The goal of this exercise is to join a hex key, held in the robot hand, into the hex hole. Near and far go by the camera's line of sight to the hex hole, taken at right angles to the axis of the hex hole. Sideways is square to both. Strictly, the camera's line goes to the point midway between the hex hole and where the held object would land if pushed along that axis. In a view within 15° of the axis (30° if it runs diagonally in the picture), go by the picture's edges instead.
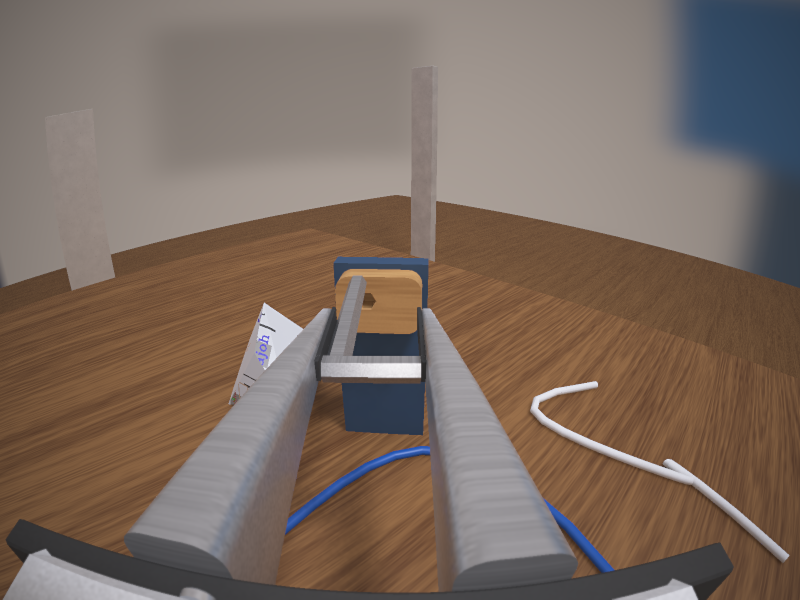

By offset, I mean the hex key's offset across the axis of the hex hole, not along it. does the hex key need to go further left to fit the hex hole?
no
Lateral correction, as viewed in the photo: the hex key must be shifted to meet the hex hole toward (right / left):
Right
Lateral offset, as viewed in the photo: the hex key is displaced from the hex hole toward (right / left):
Left
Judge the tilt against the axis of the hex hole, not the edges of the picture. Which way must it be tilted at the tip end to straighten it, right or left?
right
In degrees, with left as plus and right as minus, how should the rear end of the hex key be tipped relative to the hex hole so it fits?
+4°
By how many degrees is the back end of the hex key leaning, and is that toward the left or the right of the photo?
4°, toward the right.
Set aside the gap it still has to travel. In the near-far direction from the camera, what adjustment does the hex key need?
Move it farther from the camera.
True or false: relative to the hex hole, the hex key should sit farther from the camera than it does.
True
